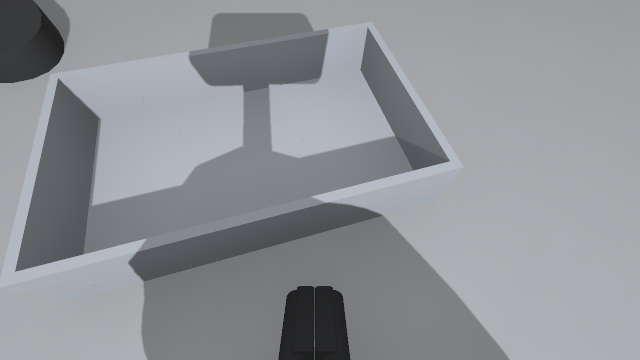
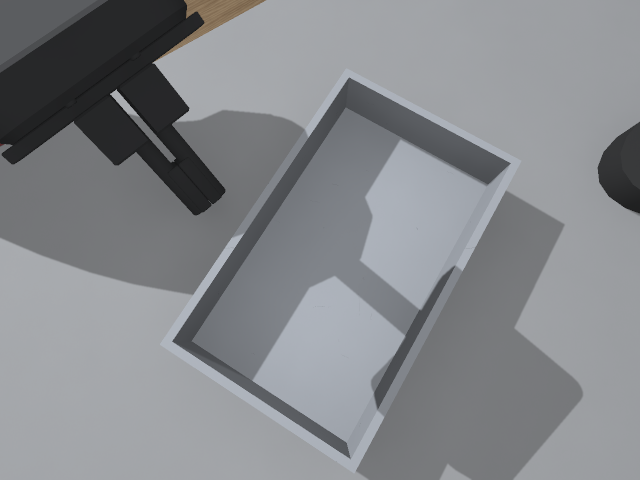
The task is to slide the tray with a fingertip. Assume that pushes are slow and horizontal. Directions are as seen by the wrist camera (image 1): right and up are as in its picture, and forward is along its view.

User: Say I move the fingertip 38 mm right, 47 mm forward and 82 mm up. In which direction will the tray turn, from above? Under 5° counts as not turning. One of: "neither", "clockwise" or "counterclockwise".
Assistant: counterclockwise
